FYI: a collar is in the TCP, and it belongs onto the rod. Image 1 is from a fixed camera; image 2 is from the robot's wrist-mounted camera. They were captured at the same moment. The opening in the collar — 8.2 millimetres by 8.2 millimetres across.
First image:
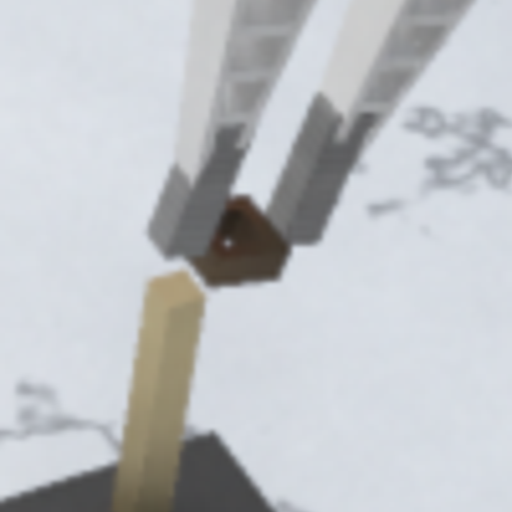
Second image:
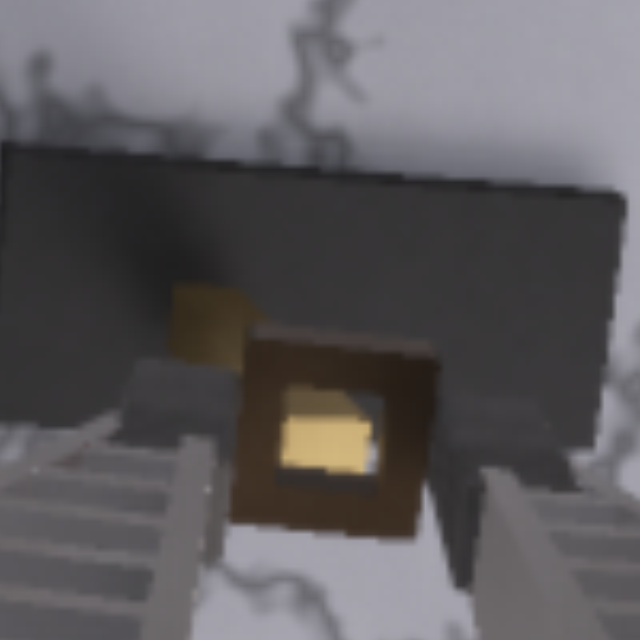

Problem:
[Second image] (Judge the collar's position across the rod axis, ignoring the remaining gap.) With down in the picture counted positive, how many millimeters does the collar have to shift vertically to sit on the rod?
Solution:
7.1 mm
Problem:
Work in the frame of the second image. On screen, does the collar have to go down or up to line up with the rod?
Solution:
Down
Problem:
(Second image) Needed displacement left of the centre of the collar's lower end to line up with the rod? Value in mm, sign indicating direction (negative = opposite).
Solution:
-2.5
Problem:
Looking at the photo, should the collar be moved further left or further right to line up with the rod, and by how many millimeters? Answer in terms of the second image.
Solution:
Further right, 2.5 mm
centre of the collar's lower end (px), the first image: [221, 257]
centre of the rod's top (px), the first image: [176, 288]
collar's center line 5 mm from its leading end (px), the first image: [231, 234]
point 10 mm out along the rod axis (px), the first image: [183, 245]
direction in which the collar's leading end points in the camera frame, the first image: [-0.30, 0.77, 0.56]
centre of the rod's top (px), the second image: [324, 460]
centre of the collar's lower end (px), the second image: [330, 420]
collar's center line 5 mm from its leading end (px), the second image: [332, 435]
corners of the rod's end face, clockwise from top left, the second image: [287, 417], [371, 421], [360, 503], [277, 500]
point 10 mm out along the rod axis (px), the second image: [353, 494]
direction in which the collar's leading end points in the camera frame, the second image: [0.01, -0.01, 1.00]
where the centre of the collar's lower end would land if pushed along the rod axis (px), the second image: [297, 384]
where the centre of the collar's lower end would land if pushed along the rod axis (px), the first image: [213, 308]
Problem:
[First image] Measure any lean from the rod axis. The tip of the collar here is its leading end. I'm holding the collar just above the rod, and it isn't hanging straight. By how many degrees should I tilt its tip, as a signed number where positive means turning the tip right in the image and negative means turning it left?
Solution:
11°
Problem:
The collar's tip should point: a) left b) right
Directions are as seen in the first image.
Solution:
b
